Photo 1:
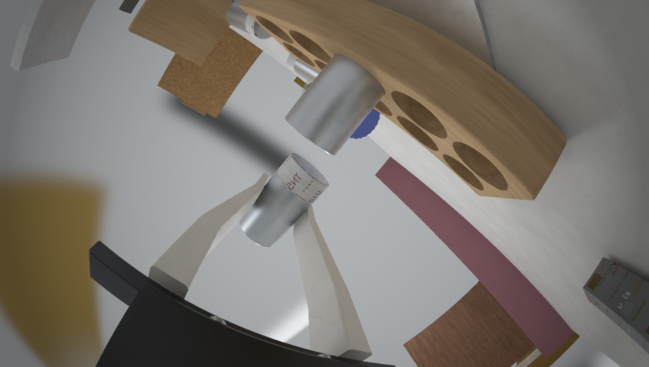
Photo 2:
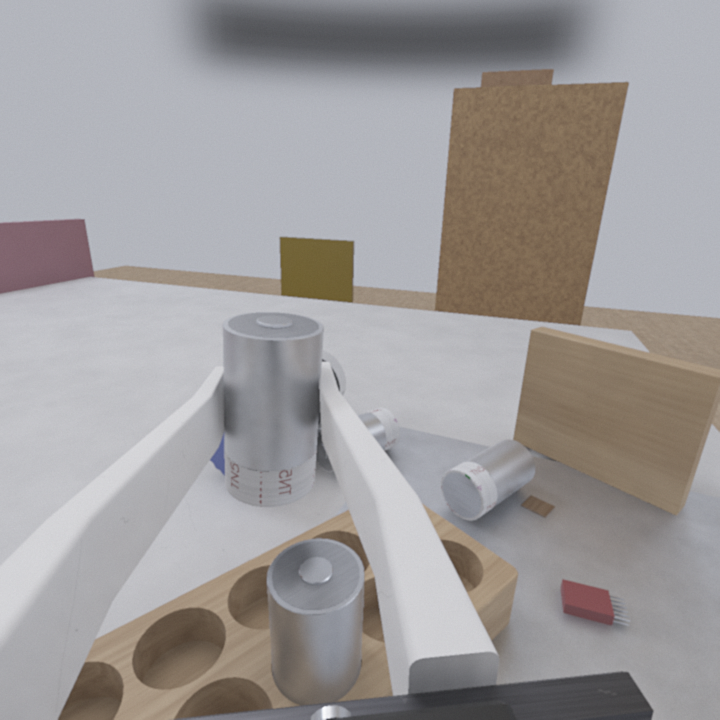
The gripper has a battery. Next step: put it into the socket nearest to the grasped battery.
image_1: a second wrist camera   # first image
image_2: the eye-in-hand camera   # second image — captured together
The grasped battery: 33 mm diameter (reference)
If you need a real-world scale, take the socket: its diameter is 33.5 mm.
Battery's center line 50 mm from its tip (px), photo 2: (273,354)
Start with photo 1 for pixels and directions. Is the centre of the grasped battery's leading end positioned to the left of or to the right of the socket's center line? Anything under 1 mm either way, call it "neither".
Left
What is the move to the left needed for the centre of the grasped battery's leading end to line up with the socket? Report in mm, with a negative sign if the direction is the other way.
-3.1
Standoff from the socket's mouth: 61.3 mm
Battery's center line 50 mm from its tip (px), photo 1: (266,220)
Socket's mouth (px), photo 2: (267,594)
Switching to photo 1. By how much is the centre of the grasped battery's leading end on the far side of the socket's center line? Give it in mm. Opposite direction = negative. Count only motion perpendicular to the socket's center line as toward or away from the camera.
-5.0
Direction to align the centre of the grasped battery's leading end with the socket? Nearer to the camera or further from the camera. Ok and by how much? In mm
Further, 5.0 mm
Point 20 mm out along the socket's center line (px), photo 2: (265,558)
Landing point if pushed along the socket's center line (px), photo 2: (276,602)
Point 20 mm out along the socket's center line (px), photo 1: (353,122)
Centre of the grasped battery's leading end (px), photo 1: (310,168)
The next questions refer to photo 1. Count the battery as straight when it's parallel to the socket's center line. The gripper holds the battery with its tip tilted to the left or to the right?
The tip is tilted to the right.
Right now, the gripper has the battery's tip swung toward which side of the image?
Right
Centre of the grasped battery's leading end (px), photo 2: (270,479)
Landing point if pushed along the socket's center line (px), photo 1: (369,96)
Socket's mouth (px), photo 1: (372,100)
